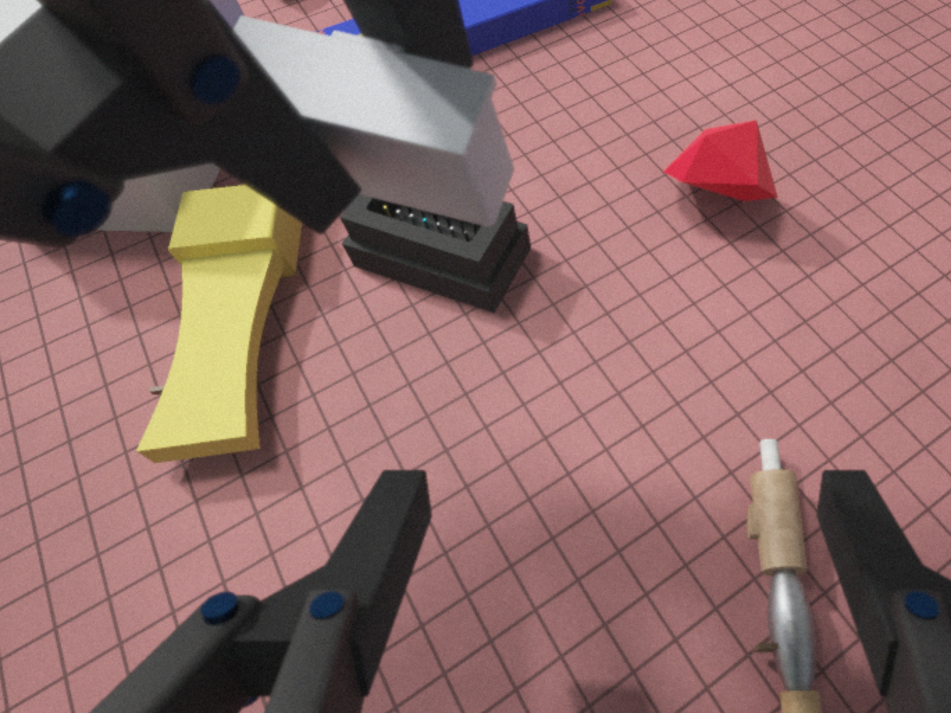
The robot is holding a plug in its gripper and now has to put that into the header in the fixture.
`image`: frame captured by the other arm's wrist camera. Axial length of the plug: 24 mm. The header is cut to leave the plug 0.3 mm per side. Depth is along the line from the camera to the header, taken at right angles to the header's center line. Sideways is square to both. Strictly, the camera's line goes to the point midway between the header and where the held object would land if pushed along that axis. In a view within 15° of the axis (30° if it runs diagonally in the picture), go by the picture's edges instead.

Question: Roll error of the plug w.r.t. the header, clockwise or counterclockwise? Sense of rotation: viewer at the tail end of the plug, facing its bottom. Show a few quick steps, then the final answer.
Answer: Across its bottom, its midline runs from [392, 203] to [417, 141]
Matched to the header, that would run from [389, 202] to [420, 142]
So it's rolled about 5° counterclockwise
Answer: Counterclockwise
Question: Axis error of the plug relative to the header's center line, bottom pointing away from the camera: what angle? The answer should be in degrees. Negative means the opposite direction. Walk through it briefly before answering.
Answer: If it were straight, the plug would be seen about 45° from end-on
It's seen about 32° from end-on
Its tail end leans 45 - 32 = 13° toward the camera, so its bottom points away from the camera
Answer: 13
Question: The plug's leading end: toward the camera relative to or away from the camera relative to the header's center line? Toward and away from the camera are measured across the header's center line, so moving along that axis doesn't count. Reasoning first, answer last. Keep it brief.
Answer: Bottom at [405, 171], header at [427, 210]
Gap along the axis ≈ 72.0 mm
Pushed straight in, it lands at [481, 381]
Its miss has a component of 178.2 px toward the camera
Scale that way ≈ 3.17 px/mm
Offset = 178.2 / 3.17 = 56.2 mm
Answer: Toward
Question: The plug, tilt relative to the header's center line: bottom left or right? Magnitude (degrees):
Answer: Right, 7 degrees
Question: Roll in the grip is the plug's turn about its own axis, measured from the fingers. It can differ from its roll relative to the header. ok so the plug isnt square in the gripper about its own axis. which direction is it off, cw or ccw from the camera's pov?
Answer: ccw
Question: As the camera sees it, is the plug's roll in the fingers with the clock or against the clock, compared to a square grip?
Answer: against the clock
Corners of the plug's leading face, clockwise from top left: [321, 117], [516, 165], [493, 228], [293, 177]
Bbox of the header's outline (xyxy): [364, 180, 490, 242]
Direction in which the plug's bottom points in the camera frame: [0.01, 0.32, 0.95]
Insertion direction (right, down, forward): [0.00, 0.56, 0.83]
